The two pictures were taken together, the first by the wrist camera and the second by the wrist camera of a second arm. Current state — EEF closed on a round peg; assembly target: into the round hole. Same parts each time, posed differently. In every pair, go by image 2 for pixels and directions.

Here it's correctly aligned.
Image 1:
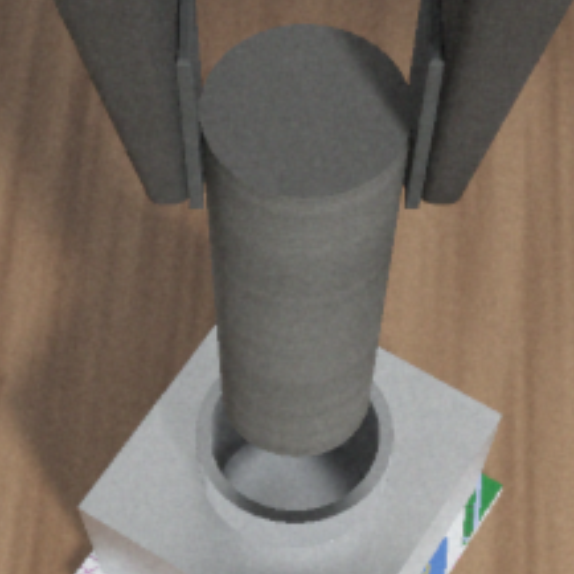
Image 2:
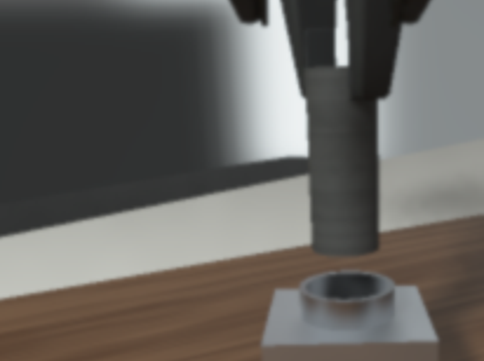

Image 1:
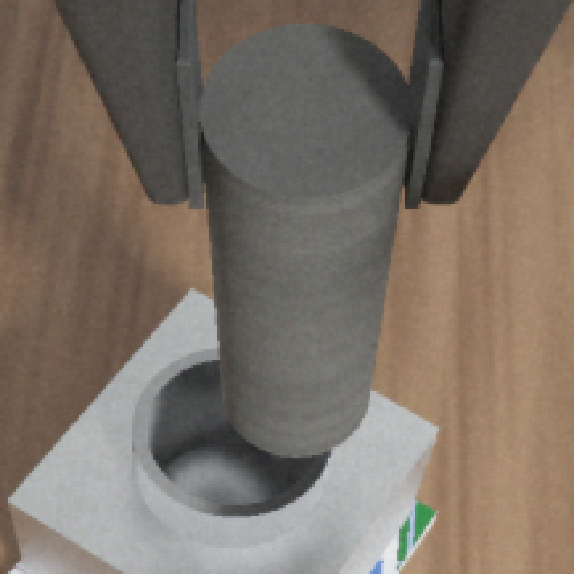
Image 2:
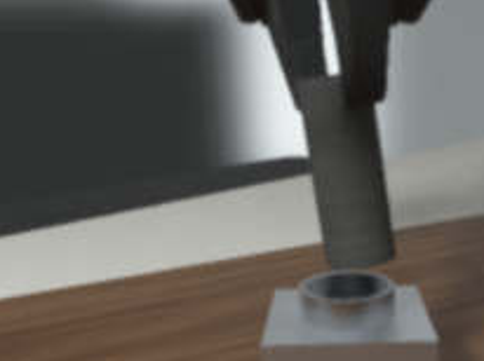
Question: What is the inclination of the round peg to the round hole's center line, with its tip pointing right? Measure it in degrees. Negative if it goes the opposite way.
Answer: +7
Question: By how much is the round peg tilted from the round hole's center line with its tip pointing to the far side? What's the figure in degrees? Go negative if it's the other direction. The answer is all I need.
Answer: 0
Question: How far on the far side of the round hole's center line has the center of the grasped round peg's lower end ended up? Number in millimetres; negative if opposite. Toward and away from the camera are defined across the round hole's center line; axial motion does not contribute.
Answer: -7.1
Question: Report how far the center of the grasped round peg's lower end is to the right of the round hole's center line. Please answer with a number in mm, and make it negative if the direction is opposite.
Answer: +4.5
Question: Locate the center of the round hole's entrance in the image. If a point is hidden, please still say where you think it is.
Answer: (346, 285)
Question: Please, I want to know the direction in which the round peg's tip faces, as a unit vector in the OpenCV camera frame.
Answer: [0.17, 0.95, 0.27]
